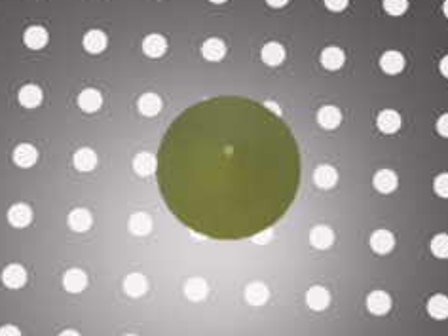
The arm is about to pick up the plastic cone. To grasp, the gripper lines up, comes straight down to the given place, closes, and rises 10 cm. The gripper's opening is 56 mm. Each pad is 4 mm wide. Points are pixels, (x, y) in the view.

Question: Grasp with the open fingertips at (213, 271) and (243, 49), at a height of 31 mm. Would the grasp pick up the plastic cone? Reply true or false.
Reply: true
